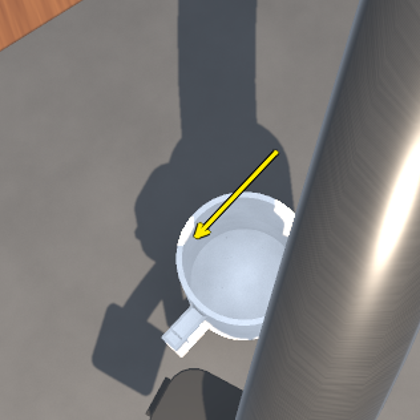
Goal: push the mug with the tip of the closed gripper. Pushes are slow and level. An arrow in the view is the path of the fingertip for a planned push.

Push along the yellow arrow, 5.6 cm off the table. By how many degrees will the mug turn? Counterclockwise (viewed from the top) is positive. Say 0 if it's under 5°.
38
